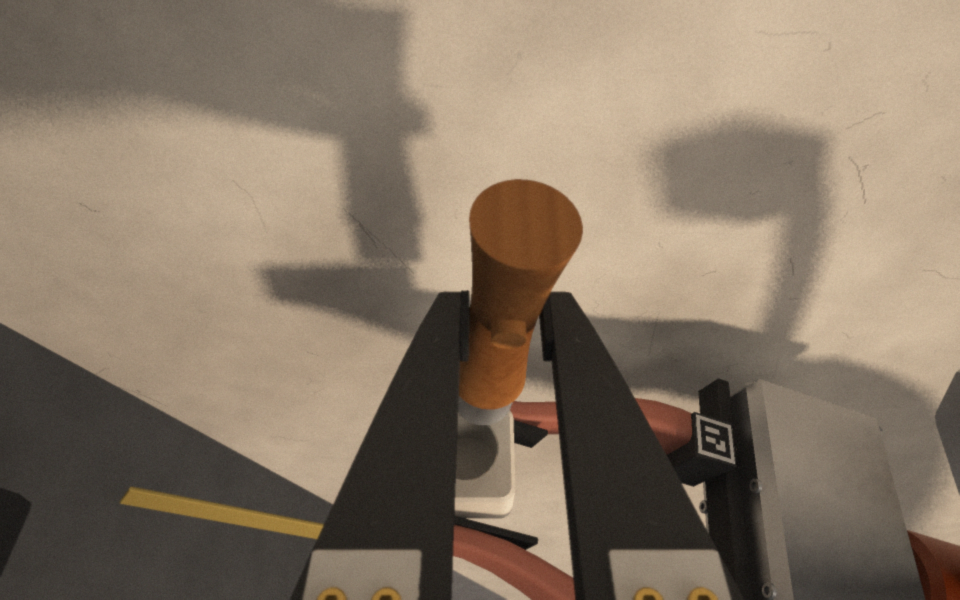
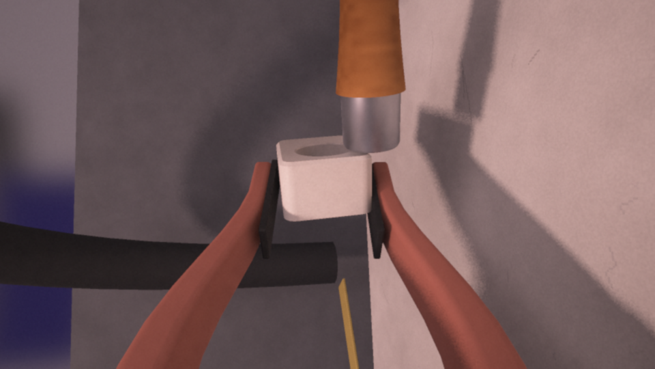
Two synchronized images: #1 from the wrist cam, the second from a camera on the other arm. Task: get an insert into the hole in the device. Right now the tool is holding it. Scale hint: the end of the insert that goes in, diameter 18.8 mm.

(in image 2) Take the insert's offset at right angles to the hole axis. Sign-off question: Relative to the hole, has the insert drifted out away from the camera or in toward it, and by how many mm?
In toward the camera, 2 mm
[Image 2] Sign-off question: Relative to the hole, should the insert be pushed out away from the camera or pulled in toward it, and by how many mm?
Out away from the camera, 2 mm
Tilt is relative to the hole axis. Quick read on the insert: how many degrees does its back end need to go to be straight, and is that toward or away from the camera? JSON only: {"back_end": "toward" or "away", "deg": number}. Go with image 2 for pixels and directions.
{"back_end": "away", "deg": 6}
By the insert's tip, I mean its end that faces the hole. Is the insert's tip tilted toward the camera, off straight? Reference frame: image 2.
No.
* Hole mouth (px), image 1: (464, 447)
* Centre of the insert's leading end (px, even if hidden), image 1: (482, 397)
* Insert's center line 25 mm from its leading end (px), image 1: (490, 362)
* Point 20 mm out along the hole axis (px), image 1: (462, 421)
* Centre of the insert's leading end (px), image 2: (371, 143)
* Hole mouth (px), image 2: (323, 149)
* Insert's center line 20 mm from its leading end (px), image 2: (370, 82)
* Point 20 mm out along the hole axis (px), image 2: (320, 89)
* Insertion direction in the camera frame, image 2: [0.05, 0.94, 0.32]
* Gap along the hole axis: 2 mm
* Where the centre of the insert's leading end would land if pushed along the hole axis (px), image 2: (371, 148)
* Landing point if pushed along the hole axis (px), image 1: (482, 399)
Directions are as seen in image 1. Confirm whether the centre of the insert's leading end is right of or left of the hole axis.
Right
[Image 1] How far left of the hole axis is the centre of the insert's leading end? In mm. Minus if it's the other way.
-6
